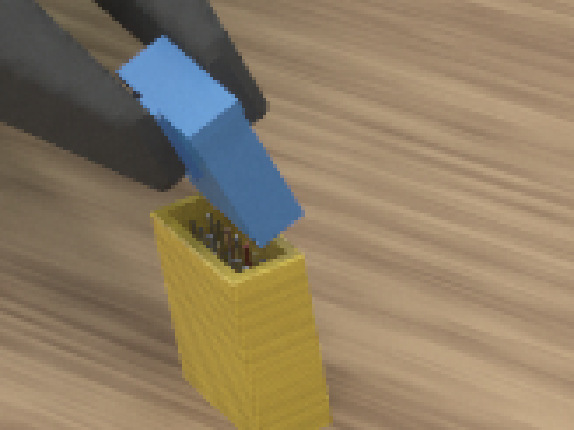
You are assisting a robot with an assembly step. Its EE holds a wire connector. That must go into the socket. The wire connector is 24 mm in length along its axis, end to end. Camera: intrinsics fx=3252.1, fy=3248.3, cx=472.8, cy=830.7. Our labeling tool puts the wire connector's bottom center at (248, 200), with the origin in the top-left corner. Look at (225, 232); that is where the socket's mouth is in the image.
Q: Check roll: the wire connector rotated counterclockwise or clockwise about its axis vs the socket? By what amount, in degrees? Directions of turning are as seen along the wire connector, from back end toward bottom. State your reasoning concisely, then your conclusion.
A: Across its bottom, its midline runs from (226, 217) to (270, 182)
Matched to the socket, that would run from (226, 217) to (269, 182)
So it's rolled about 2° clockwise
Final answer: 2 deg clockwise
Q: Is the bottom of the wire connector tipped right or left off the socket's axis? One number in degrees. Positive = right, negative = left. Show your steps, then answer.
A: Bottom at (248, 200)
20 mm back along its center line: (187, 104)
If it were straight, that would be at (226, 80)
The difference has a component of 42.8 px left
At about 6.79 px/mm, that's 42.8 / 6.79 = 6.3 mm
Its back end leans asin(6.3 / 20) = 18° that way, so its bottom points right
Final answer: 18
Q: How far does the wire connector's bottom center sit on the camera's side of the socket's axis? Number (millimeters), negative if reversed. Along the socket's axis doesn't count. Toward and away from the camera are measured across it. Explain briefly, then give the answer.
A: Bottom at (248, 200), socket at (225, 232)
Gap along the axis ≈ 4.6 mm
Pushed straight in, it lands at (253, 226)
Its miss has a component of 0.6 px away from the camera
Scale that way ≈ 3.26 px/mm
Offset = 0.6 / 3.26 = 0.2 mm
Final answer: -0.2
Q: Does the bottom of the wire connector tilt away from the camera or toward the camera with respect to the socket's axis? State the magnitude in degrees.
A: 8 deg away
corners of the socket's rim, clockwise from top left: (165, 211), (215, 192), (287, 253), (236, 273)
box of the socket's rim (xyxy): [165, 192, 287, 273]
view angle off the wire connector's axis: 55 deg
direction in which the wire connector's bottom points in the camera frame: [0.40, 0.57, 0.72]
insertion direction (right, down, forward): [0.12, 0.75, 0.65]
